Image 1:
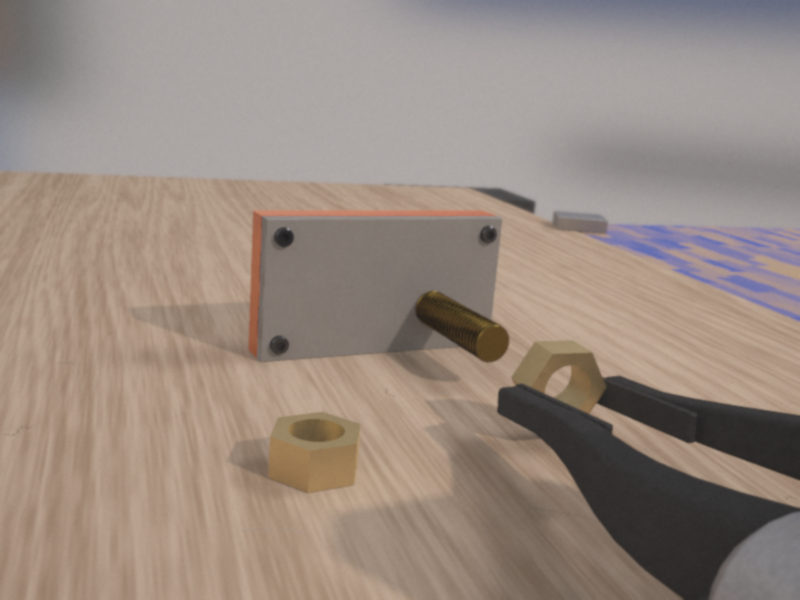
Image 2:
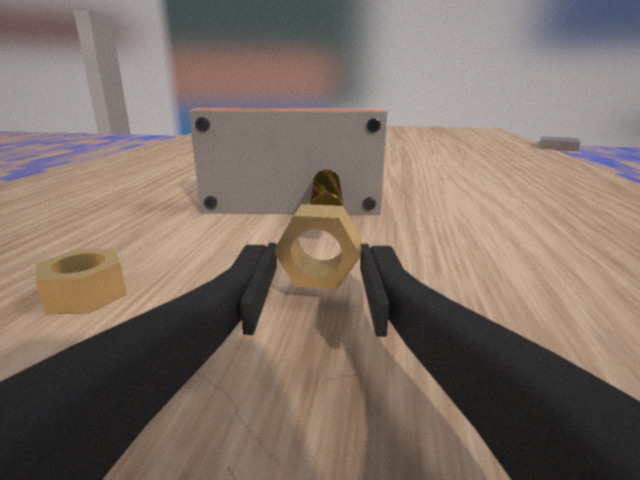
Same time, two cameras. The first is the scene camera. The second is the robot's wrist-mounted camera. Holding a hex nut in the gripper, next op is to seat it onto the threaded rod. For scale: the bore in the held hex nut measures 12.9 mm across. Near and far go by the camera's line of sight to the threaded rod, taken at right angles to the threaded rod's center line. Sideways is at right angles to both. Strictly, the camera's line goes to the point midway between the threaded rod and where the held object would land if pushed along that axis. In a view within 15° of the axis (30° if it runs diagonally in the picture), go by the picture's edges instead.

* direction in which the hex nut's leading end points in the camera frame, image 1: [-0.31, -0.27, 0.91]
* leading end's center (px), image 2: (321, 238)
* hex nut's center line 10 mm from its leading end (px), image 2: (316, 253)

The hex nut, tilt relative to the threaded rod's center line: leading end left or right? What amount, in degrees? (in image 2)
right, 7 degrees
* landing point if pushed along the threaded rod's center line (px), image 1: (489, 340)

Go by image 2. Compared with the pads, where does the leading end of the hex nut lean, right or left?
right
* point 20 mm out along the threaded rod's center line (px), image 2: (326, 229)
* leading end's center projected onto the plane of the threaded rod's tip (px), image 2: (322, 206)
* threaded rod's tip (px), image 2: (326, 209)
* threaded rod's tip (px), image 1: (493, 344)
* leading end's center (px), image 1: (549, 375)
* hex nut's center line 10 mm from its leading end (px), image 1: (567, 389)

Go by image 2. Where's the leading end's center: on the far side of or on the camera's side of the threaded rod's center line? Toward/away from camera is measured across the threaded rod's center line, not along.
camera's side

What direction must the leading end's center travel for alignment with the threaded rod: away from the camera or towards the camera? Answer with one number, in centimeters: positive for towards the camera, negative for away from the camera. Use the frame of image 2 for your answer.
-0.11
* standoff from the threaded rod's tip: 3.00 cm
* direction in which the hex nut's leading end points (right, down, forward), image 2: [0.15, -0.37, 0.92]
